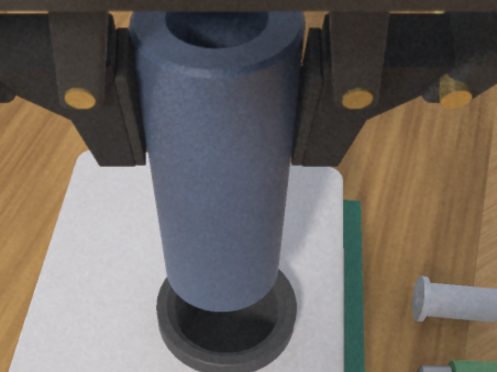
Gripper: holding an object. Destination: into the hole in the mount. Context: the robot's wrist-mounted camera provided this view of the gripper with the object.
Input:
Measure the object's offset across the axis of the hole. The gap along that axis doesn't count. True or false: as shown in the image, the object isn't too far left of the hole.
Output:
False

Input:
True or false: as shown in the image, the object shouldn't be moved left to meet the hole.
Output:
True

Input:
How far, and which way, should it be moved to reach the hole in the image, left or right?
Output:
1.3 mm right
